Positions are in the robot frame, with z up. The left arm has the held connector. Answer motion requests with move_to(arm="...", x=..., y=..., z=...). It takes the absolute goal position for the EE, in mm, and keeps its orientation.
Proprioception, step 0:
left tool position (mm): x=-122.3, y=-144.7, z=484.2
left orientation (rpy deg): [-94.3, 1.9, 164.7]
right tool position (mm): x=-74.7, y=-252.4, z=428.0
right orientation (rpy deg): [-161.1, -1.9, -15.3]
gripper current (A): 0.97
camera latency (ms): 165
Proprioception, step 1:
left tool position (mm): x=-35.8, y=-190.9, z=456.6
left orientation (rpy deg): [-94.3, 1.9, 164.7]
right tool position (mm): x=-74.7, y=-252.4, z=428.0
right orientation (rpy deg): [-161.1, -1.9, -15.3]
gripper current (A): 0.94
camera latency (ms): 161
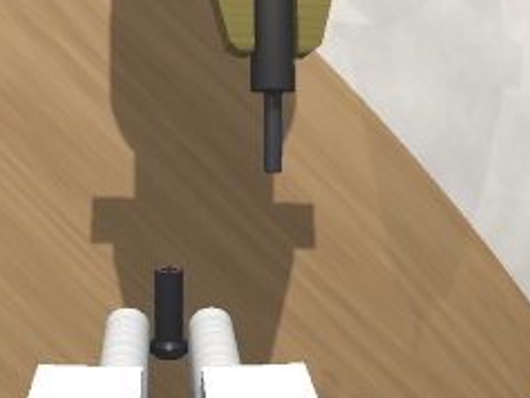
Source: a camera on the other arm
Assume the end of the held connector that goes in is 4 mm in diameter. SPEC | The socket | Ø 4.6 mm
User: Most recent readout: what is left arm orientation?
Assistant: [-94.3, 1.9, 164.7]
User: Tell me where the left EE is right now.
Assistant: x=-35.8, y=-190.9, z=456.6
